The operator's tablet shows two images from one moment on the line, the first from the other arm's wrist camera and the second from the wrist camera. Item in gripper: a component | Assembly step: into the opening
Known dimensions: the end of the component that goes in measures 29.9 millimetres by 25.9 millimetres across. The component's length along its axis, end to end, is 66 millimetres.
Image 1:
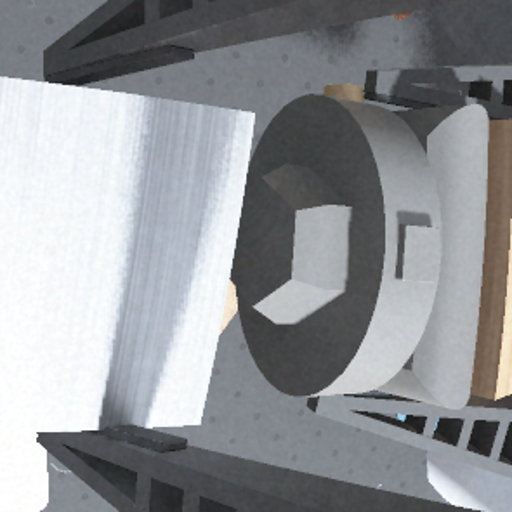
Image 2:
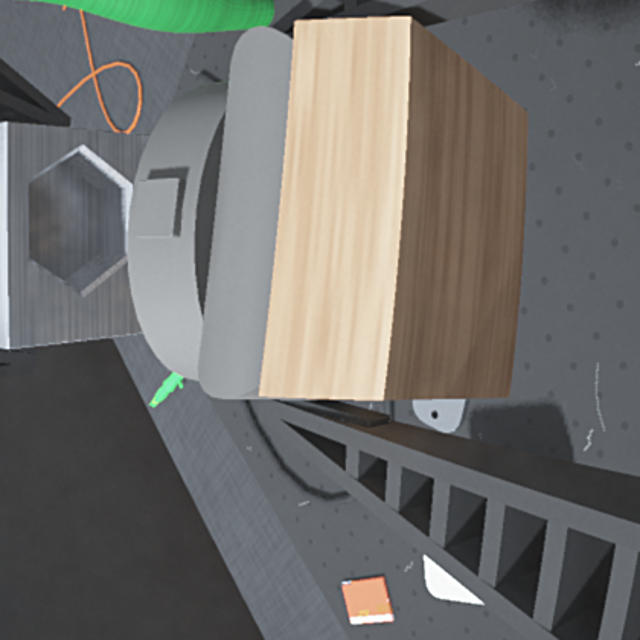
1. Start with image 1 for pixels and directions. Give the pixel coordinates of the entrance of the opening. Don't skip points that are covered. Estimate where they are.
x=163, y=226
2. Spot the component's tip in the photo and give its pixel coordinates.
x=257, y=242
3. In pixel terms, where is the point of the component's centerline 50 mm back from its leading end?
x=427, y=253
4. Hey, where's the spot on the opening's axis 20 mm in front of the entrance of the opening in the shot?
x=254, y=232
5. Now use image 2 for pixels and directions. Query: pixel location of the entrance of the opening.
x=83, y=220
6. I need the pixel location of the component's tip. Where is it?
x=170, y=230
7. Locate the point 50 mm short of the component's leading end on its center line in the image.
x=384, y=230
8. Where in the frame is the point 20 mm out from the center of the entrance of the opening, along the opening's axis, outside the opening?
x=142, y=219
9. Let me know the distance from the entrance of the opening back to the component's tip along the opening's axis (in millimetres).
24 mm
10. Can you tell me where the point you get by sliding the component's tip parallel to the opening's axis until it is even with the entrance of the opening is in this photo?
x=96, y=231
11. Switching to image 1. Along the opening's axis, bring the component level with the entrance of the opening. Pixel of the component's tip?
x=149, y=235
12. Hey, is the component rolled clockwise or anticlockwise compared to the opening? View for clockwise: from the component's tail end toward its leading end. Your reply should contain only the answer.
clockwise
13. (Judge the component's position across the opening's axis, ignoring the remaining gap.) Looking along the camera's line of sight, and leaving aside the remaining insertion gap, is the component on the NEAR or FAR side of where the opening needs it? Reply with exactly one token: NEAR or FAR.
FAR
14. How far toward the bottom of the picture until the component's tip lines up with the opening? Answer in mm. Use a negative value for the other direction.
-2
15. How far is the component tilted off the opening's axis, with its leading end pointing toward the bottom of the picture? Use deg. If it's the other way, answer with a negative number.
0
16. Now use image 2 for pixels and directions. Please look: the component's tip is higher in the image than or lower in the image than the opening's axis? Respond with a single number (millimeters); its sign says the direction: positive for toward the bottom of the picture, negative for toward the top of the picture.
2
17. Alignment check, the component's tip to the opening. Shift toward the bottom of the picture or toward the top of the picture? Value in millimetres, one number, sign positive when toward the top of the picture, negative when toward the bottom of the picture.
2
